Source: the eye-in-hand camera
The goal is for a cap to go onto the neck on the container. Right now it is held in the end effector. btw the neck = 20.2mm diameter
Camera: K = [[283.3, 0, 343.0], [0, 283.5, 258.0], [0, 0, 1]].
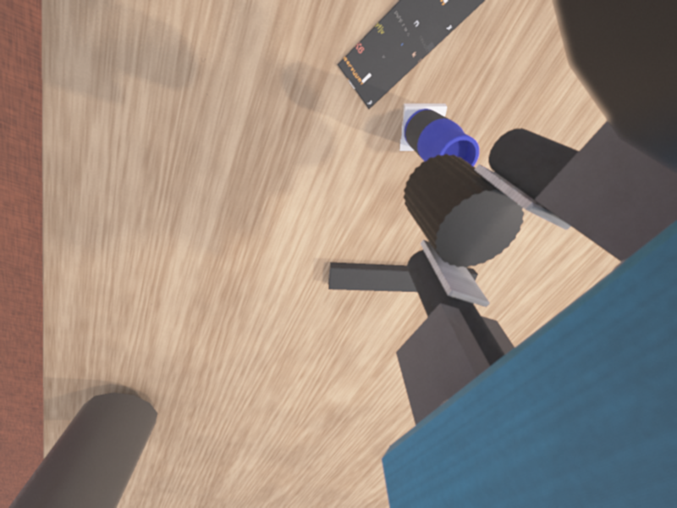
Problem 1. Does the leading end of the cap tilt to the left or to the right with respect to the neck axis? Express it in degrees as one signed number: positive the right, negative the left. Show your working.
Leading end at (437, 189)
30 mm back along its center line: (476, 229)
If it were straight, that would be at (472, 230)
The difference has a component of 3.9 px to the right
At about 3.17 px/mm, that's 3.9 / 3.17 = 1.2 mm
Its tail end leans asin(1.2 / 30) = 2° that way, so its leading end points to the left
So: -2
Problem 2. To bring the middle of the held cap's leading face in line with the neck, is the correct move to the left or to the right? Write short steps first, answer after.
Leading end at (437, 189), neck at (458, 157)
Gap along the axis ≈ 32.2 mm
Pushed straight on, it lands at (413, 161)
Its miss has a component of 45.2 px to the left
Scale that way ≈ 2.03 px/mm
Offset = 45.2 / 2.03 = 22.3 mm
So: Right
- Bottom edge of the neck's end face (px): (454, 177)
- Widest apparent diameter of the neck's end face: 46 px
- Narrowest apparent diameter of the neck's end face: 34 px
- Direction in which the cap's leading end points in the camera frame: [-0.14, -0.60, 0.79]
